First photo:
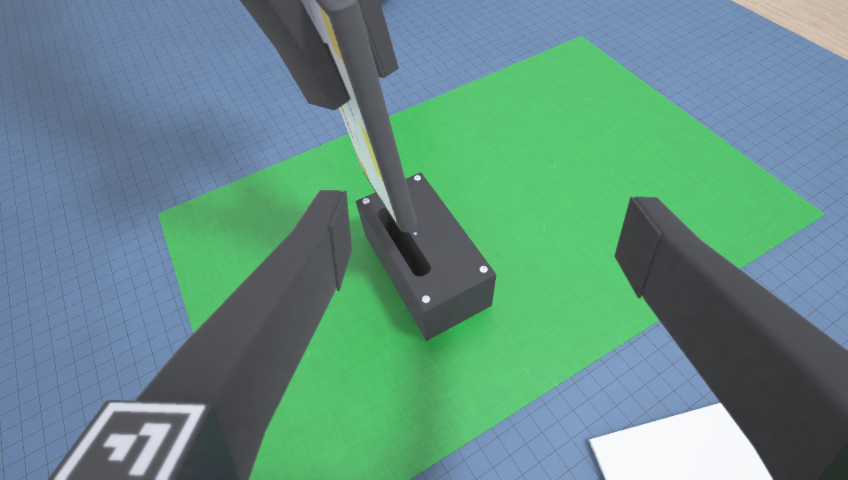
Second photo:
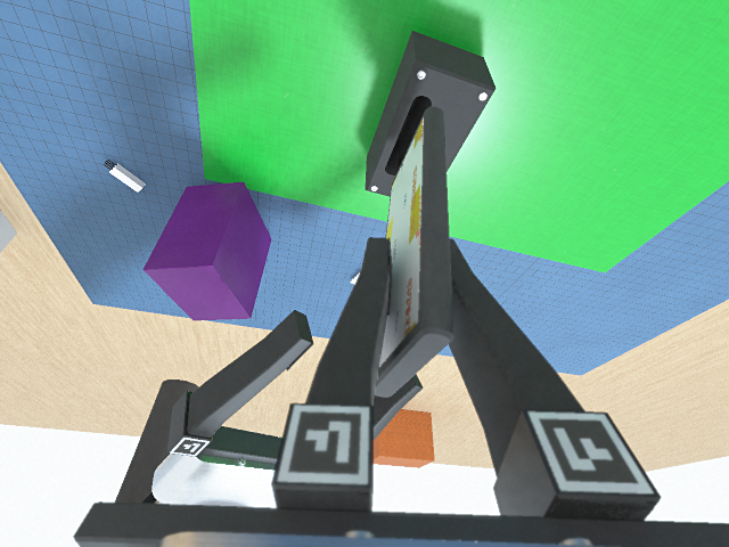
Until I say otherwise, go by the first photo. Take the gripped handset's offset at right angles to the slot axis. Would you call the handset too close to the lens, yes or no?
No

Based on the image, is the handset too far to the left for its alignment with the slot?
Yes

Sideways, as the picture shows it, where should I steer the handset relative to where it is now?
Further right

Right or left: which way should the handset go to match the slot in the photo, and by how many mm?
Right, 3.6 mm

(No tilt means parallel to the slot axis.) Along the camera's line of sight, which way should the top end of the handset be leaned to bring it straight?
Away from the camera

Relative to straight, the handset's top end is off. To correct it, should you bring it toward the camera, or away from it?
away

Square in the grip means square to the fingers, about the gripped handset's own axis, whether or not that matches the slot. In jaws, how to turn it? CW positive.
-17°

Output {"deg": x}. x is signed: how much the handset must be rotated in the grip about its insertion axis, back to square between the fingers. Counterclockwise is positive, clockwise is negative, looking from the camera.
{"deg": 17}

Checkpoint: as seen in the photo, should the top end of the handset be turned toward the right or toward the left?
right

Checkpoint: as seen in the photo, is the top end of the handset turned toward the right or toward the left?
left

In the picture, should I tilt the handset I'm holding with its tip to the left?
Yes
